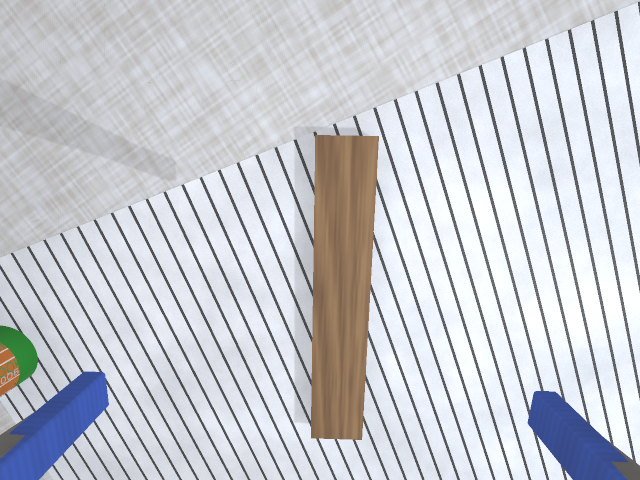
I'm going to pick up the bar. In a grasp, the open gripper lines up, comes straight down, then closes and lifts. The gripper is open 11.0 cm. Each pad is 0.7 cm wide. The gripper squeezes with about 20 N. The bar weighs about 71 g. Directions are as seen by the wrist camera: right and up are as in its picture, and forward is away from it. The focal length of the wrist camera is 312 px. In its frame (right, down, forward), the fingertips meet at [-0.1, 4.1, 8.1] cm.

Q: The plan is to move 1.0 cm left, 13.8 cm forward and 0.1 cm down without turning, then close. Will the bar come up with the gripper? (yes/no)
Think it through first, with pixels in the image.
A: Open fingertips: [227, 296] and [383, 303]
Their height above the table: 0.6 cm
Way in: clear.
The fingers overlap it by 0.8 cm from their tips.
Width at the pads: 3.8 cm
Once gripped, the pads press on it head-on.
Weight: about 71 g
Center of mass: [340, 299], 0.2 cm horizontally from the middle of where it's gripped
The pads can hold that.
Answer: yes

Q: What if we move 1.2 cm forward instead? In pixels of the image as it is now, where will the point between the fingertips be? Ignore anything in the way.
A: [317, 379]

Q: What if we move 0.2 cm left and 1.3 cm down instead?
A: [309, 445]
